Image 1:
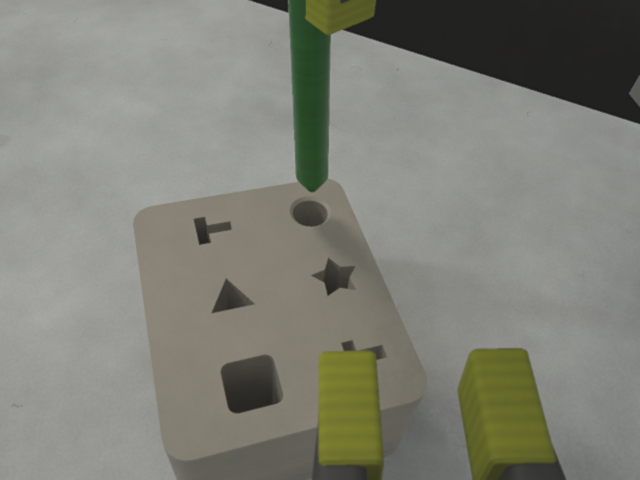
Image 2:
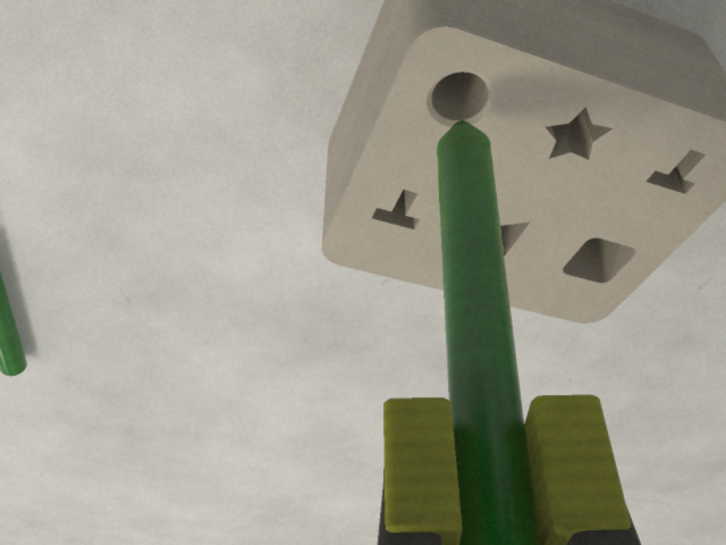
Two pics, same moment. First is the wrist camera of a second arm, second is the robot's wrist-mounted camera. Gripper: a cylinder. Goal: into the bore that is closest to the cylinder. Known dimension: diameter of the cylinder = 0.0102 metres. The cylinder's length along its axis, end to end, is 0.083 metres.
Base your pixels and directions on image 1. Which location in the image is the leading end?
(312, 188)
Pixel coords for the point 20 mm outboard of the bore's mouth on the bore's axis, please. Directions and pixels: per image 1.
(314, 167)
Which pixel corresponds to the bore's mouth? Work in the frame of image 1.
(310, 211)
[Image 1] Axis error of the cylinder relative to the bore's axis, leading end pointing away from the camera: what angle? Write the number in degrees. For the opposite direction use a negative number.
1
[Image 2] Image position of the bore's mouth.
(460, 99)
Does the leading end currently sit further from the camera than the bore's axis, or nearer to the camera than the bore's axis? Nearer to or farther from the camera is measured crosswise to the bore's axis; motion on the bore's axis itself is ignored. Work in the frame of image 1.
Further
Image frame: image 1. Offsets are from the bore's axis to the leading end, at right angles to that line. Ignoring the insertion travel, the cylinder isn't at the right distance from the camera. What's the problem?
It's too far from the camera.
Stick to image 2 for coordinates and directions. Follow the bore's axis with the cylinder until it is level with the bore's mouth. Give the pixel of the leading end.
(457, 97)
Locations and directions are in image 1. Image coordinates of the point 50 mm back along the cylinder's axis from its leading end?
(310, 52)
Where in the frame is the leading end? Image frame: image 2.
(461, 127)
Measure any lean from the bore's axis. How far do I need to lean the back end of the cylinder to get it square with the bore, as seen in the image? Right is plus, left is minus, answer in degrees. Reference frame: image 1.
4°
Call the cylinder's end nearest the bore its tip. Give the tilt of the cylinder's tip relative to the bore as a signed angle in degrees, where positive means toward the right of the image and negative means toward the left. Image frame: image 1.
+4°
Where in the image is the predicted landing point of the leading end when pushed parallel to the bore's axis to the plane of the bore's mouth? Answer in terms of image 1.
(310, 209)
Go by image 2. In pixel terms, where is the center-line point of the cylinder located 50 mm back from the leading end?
(480, 344)
